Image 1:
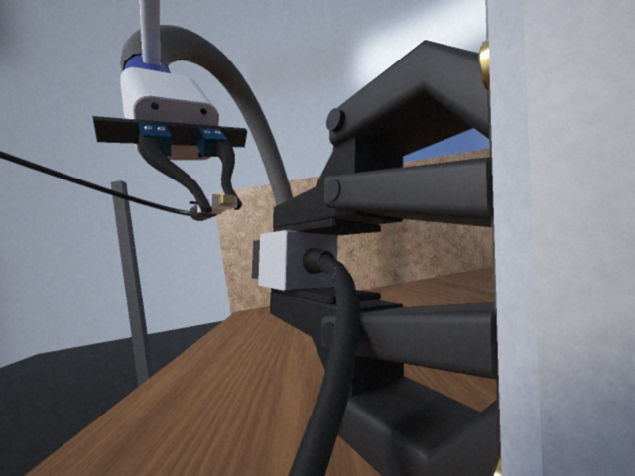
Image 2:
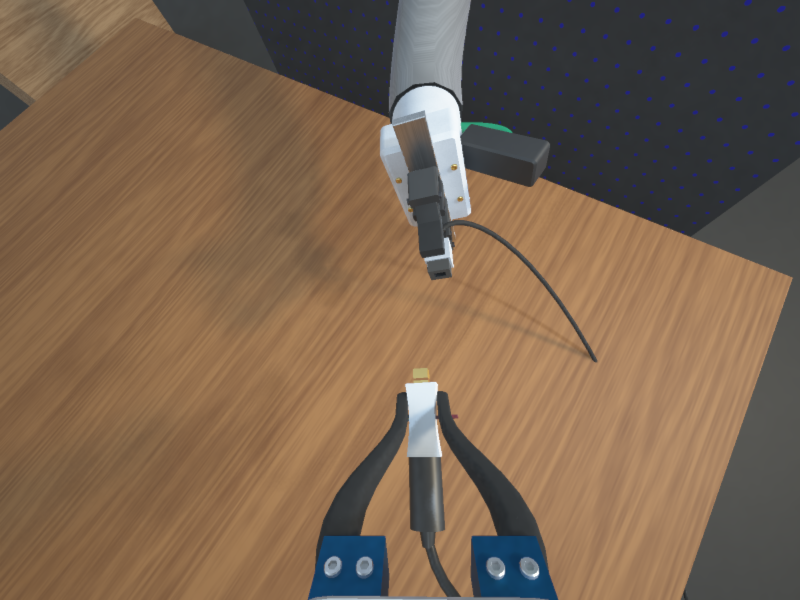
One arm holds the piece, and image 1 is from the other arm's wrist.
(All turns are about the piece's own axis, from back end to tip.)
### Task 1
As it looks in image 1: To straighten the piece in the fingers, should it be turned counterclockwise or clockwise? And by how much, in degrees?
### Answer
Counterclockwise, 10.6°
